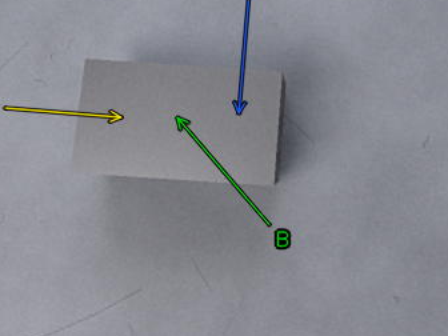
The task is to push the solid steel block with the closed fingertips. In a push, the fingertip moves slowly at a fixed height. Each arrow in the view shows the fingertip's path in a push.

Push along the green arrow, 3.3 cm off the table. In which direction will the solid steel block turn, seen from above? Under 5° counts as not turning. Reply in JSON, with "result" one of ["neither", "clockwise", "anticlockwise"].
{"result": "anticlockwise"}
